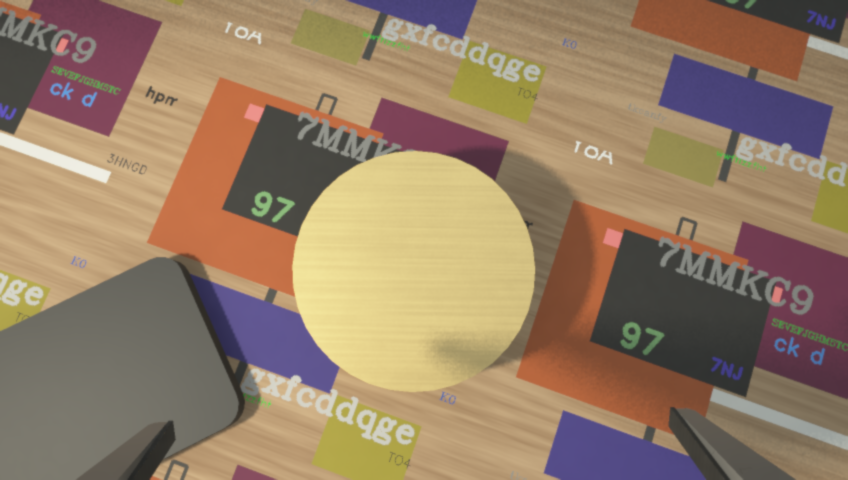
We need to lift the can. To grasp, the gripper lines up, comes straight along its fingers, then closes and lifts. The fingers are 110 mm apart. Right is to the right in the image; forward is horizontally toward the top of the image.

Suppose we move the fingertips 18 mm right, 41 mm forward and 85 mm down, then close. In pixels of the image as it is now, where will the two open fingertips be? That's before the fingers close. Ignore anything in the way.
[321, 284] and [621, 276]

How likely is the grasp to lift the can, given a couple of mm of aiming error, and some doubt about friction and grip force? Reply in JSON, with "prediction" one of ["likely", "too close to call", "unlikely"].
{"prediction": "unlikely"}

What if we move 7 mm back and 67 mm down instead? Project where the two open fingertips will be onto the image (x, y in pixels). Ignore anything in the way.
[252, 426] and [590, 417]

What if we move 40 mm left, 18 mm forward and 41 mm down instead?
[95, 347] and [472, 337]

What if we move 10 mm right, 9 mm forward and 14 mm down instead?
[240, 386] and [684, 374]

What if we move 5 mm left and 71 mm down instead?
[241, 402] and [571, 394]

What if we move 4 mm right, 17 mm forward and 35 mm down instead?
[240, 351] and [628, 341]

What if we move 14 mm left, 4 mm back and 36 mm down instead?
[174, 426] and [570, 416]

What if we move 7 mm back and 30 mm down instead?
[216, 443] and [626, 432]
